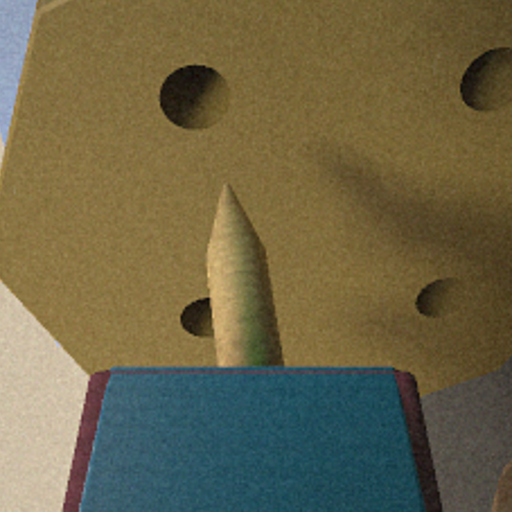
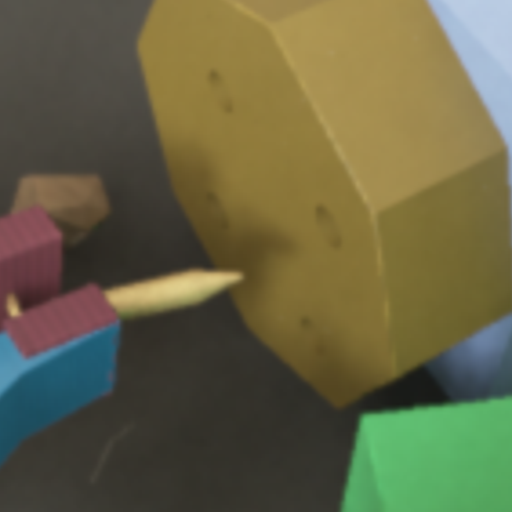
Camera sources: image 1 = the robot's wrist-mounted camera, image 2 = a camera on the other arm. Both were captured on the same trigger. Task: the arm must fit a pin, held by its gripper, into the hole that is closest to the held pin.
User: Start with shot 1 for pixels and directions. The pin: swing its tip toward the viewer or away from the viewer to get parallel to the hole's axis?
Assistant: away

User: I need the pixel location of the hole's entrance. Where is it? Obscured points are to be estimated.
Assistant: (195,98)

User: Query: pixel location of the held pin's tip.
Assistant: (226,186)

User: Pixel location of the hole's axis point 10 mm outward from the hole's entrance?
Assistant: (201,144)

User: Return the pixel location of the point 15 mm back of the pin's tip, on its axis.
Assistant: (244,316)

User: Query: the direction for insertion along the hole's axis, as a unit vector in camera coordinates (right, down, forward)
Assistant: [-0.12, -0.69, 0.71]

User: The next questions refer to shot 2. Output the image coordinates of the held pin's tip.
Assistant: (242,275)

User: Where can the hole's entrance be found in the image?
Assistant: (328,226)

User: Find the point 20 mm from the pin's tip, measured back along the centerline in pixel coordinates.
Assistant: (129,302)

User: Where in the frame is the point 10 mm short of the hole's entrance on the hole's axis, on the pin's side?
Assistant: (280,250)

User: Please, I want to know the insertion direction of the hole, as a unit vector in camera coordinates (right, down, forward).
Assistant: [0.82, -0.46, 0.33]

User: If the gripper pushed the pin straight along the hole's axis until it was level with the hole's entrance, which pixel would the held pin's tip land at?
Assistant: (327,233)

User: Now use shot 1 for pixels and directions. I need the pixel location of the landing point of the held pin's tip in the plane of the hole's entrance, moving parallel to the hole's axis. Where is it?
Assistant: (211,97)
